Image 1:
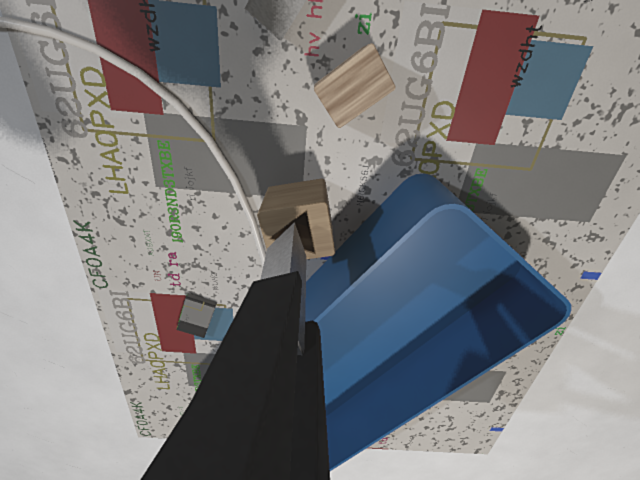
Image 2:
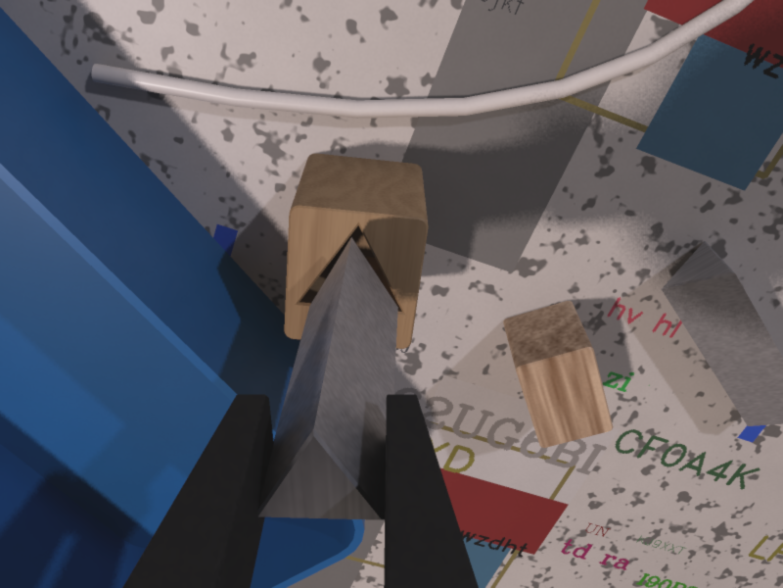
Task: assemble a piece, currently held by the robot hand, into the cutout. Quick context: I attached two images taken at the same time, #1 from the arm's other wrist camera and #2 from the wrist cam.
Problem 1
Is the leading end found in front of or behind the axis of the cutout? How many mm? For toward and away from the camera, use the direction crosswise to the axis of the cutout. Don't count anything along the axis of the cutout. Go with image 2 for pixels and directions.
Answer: in front, 3.5 mm
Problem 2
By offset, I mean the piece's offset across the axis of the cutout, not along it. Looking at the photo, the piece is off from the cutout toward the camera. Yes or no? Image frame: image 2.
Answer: Yes
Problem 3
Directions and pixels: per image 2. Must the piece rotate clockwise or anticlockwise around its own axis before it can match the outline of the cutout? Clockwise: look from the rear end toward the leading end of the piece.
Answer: clockwise
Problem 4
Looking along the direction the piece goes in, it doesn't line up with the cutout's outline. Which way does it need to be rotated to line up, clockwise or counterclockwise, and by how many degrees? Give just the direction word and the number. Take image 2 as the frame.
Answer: clockwise 6
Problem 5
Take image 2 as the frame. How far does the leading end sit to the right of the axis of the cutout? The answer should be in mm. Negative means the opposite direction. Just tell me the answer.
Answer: 0.0
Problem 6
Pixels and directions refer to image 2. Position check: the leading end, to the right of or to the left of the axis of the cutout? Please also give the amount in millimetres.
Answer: 0.0 mm
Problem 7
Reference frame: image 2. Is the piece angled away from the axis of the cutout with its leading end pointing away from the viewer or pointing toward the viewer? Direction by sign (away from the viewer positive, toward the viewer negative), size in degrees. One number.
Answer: -1
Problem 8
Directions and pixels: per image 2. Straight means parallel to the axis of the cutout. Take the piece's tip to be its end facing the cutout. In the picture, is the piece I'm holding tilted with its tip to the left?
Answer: No
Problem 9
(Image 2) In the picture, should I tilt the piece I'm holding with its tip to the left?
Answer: Yes
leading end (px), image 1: (289,242)
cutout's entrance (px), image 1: (297,234)
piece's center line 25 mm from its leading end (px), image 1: (286,271)
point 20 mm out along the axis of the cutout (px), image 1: (294,254)
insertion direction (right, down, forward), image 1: [0.00, -0.48, 0.88]
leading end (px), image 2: (353,283)
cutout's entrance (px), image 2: (353,281)
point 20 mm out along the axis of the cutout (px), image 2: (348,326)
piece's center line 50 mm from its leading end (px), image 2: (328,432)
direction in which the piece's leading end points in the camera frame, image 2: [0.03, -0.49, 0.87]
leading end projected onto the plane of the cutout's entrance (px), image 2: (354,268)
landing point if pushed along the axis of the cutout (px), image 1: (290,235)
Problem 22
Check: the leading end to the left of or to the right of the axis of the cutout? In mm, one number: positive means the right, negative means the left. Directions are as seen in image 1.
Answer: -3.3
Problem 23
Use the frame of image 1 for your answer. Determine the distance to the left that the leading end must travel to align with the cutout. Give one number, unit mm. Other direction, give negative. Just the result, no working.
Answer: -3.3
